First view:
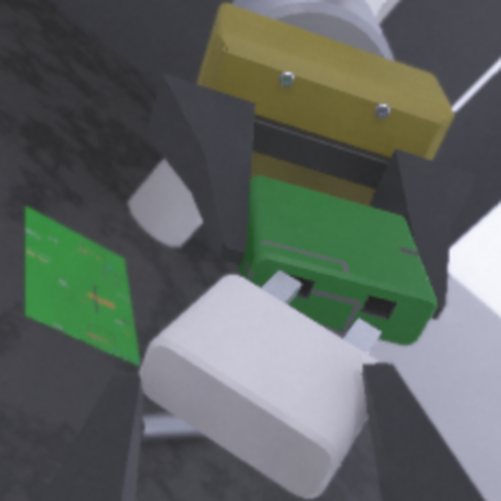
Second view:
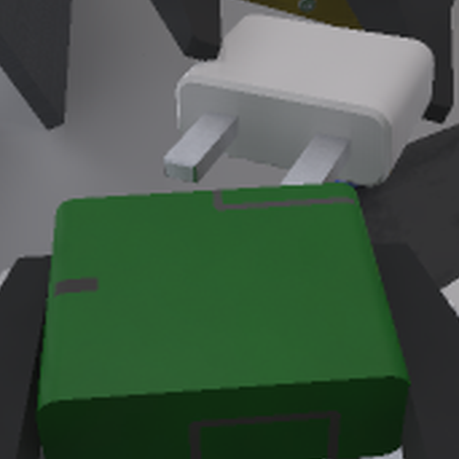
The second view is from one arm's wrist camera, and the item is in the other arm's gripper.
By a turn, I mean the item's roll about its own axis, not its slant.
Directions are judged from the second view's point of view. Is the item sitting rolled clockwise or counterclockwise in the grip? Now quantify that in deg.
23° counterclockwise
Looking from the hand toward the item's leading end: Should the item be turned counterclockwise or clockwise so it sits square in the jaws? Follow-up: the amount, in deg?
23° counterclockwise
